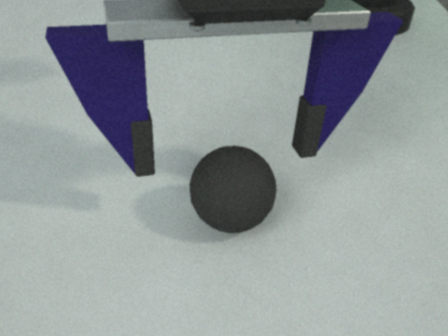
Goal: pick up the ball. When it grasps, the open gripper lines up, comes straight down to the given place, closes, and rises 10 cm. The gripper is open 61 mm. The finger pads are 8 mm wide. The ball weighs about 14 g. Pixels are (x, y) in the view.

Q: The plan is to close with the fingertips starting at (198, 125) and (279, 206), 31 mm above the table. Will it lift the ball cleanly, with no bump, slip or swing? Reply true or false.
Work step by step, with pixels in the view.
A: Way in: clear.
The fingers overlap it by 5 mm from their tips.
They meet a corner or a slope.
That's too steep for friction to hold.
Answer: false
